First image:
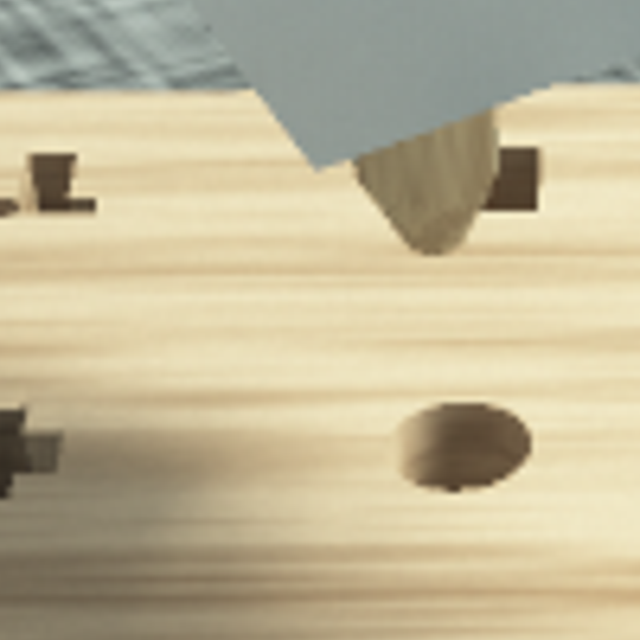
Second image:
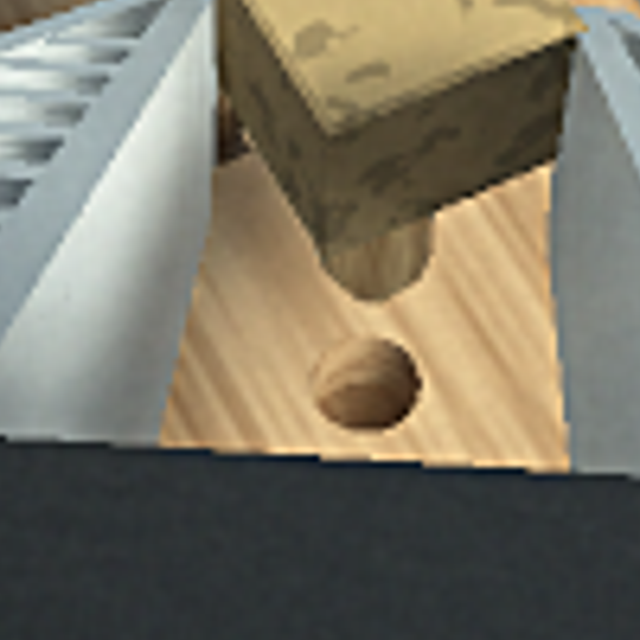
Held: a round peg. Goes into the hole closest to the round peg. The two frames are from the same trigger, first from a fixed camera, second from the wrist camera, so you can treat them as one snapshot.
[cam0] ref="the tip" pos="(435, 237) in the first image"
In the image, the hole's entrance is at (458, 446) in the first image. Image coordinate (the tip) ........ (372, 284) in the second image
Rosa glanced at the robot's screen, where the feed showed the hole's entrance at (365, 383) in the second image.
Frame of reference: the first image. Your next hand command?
It's lined up and straight, so slide it straight in.
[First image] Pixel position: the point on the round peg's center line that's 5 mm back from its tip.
(427, 162)
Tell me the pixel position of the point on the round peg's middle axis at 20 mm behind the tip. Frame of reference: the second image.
(381, 128)
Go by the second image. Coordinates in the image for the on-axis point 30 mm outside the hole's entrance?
(379, 167)
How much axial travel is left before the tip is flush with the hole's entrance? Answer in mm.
14.6 mm
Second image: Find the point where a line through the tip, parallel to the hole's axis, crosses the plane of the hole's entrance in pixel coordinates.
(366, 382)
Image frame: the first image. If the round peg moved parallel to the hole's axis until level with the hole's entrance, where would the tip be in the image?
(458, 445)
